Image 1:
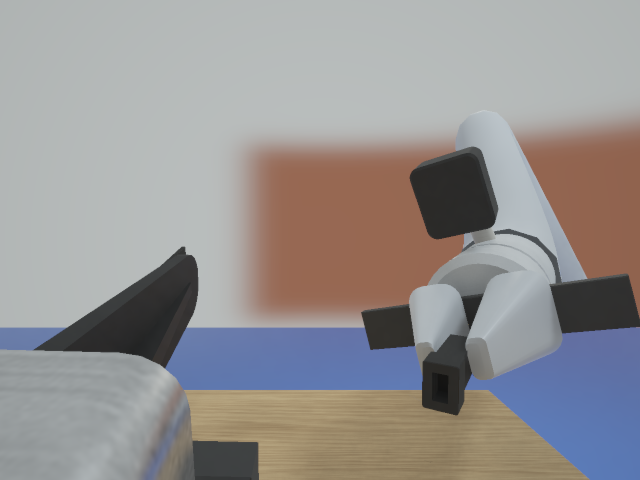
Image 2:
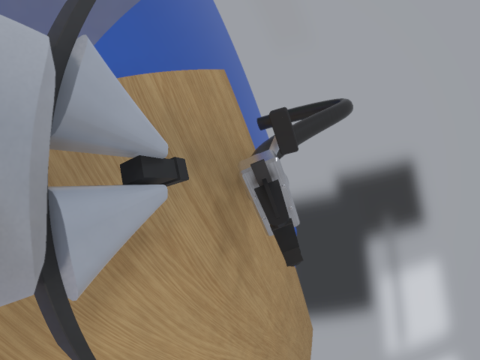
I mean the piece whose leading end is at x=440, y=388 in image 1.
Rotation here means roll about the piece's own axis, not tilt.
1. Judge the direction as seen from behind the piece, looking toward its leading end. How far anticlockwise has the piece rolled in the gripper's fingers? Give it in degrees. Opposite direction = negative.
14.8

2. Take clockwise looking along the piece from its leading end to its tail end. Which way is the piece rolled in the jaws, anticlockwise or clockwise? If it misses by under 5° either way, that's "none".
Clockwise

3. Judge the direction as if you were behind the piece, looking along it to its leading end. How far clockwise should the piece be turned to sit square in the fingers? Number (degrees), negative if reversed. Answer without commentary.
14.8
